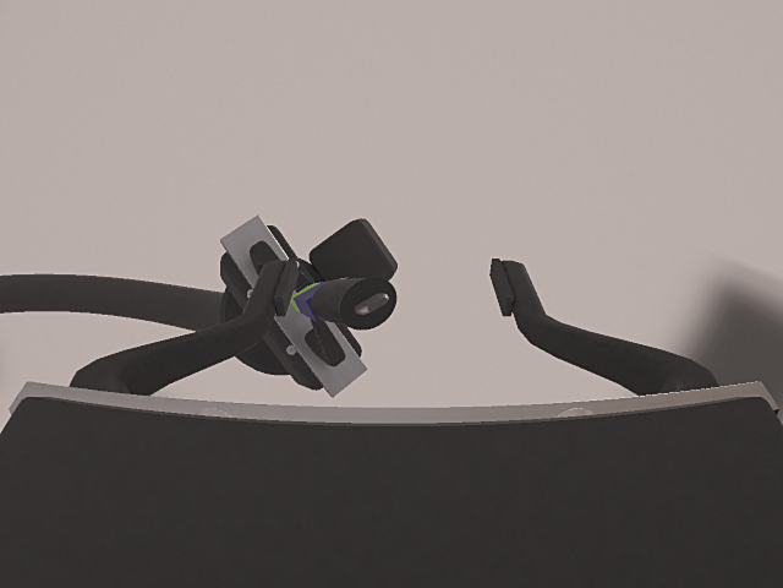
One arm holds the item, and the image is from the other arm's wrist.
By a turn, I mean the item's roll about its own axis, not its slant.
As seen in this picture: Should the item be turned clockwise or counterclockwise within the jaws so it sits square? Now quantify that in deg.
counterclockwise, 7°

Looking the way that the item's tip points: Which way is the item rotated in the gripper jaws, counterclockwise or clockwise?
counterclockwise

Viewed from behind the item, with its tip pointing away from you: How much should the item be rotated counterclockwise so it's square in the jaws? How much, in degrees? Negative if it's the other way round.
-7
